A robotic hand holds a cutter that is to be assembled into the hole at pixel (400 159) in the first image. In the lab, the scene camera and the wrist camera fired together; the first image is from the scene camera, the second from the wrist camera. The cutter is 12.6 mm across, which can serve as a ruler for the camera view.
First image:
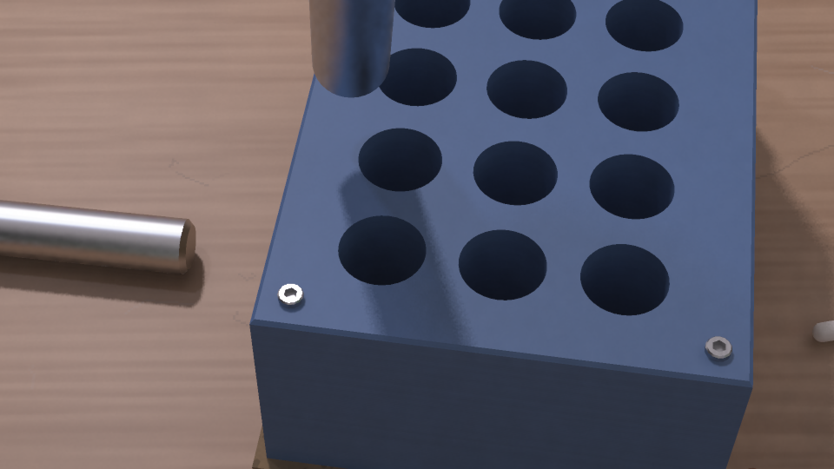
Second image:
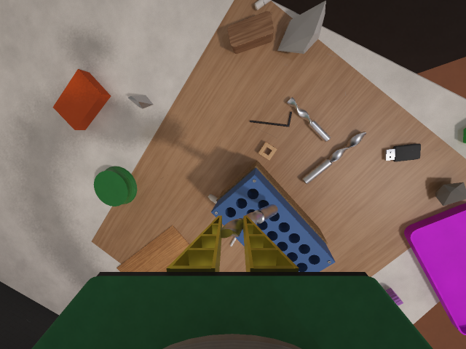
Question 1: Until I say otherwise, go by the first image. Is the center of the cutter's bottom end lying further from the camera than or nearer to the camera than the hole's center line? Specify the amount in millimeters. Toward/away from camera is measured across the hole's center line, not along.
7.4 mm further

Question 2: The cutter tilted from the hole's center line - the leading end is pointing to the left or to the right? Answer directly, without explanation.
Left

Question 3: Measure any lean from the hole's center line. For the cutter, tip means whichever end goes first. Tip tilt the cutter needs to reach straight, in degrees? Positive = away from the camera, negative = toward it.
-24°

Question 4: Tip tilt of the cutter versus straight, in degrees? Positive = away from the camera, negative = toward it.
+24°

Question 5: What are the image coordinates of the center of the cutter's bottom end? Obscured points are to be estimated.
[350, 63]

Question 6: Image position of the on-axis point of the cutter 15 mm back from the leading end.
[351, 29]

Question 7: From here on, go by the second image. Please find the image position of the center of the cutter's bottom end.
[272, 209]

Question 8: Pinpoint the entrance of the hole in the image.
[263, 205]

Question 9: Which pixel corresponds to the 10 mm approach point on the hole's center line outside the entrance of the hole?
[263, 208]

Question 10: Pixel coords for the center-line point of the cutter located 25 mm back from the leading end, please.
[265, 213]

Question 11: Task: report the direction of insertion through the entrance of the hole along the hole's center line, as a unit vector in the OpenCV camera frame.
[0.16, -0.24, 0.96]

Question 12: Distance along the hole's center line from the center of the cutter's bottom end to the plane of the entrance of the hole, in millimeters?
15.4 mm

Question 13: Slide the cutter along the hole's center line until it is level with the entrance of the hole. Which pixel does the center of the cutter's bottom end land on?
[272, 204]

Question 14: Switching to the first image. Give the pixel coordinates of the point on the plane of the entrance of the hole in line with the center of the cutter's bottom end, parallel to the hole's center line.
[352, 127]

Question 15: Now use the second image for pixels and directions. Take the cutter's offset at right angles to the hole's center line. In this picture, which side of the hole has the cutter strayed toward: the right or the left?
It has strayed toward the right.

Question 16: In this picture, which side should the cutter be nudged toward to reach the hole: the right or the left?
It should be nudged toward the left.
